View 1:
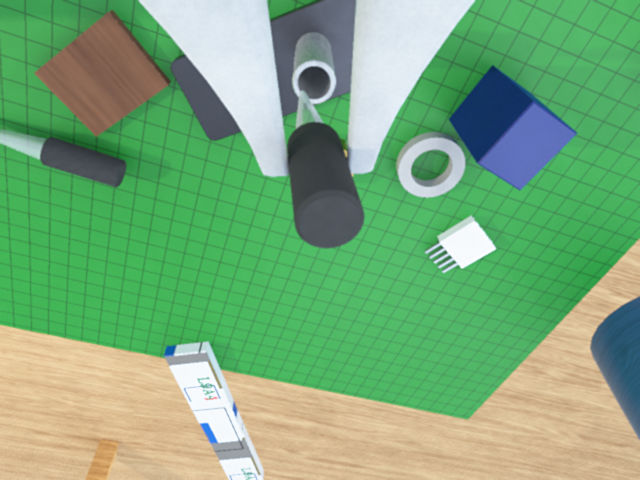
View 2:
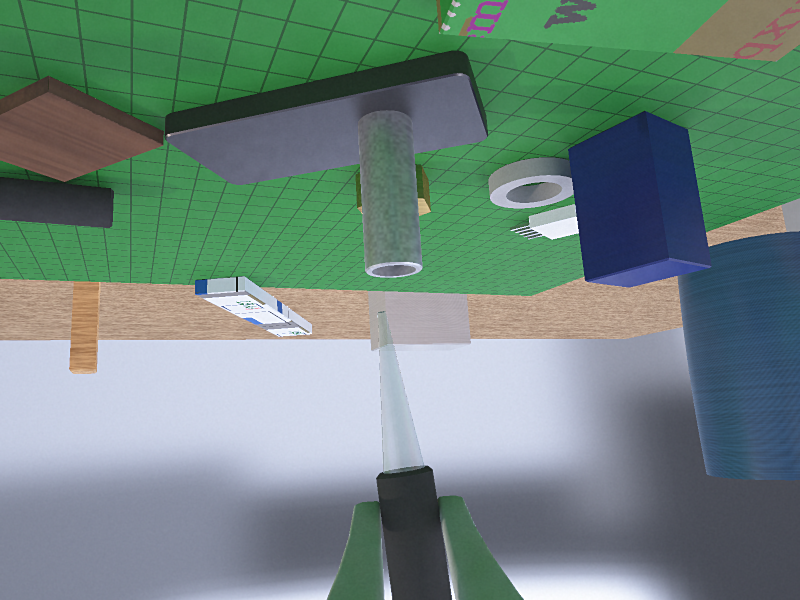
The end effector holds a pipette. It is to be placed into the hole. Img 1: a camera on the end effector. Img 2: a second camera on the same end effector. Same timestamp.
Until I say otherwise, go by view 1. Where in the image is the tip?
x=302, y=93
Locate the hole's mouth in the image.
x=314, y=83
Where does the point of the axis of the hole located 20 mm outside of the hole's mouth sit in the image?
x=314, y=102
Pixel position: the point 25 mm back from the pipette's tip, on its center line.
x=308, y=121
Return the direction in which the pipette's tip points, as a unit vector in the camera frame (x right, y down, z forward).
[-0.10, -0.60, 0.80]
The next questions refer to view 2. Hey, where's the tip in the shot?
x=381, y=312
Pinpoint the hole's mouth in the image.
x=394, y=270
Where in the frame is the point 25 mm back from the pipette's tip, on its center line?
x=394, y=403
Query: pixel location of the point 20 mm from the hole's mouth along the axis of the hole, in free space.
x=398, y=342
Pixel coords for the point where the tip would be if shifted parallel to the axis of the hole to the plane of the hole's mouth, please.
x=379, y=271
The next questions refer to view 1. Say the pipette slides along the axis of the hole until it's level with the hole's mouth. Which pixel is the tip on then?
x=303, y=83
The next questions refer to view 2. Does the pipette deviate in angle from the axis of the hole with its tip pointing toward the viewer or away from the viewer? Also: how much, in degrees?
1° toward
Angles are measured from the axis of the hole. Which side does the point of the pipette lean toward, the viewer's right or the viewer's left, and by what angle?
The viewer's left, 5°
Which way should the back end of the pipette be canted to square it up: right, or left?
It should be canted left.
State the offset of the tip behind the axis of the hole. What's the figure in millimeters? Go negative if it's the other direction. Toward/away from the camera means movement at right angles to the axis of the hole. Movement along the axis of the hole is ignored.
0
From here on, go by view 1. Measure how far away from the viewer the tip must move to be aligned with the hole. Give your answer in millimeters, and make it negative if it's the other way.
0
